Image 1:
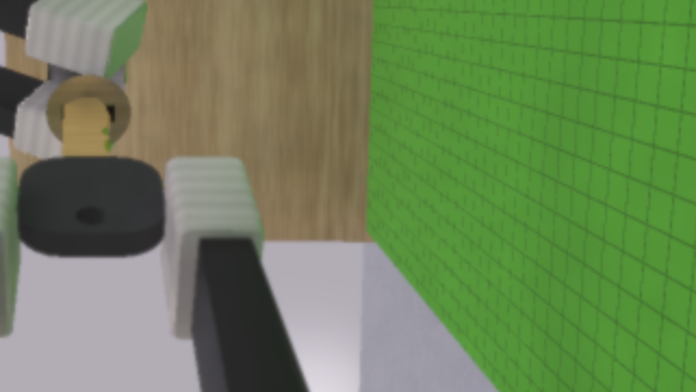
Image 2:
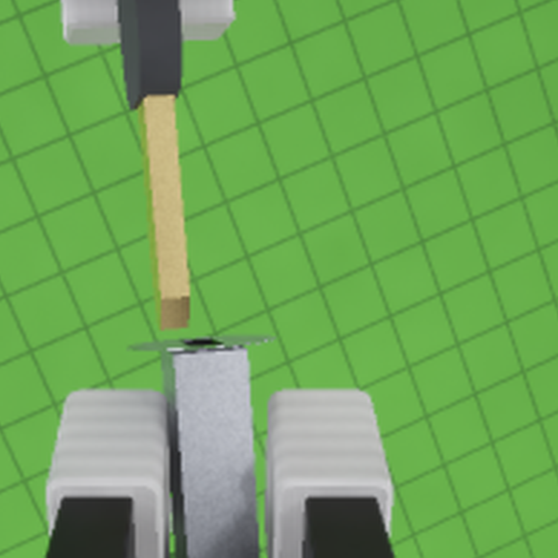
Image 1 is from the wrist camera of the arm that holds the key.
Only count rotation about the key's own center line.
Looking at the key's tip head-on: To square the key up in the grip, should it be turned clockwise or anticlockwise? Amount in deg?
0°
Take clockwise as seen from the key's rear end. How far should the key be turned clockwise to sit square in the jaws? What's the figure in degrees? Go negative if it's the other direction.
0
